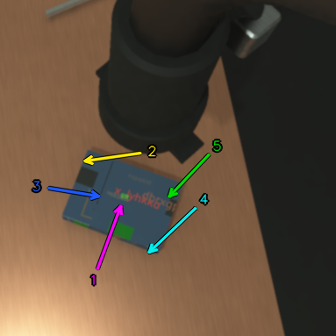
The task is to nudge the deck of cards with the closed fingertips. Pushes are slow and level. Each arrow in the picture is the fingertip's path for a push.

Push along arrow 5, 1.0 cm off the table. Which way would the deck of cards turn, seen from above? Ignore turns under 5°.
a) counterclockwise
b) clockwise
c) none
b
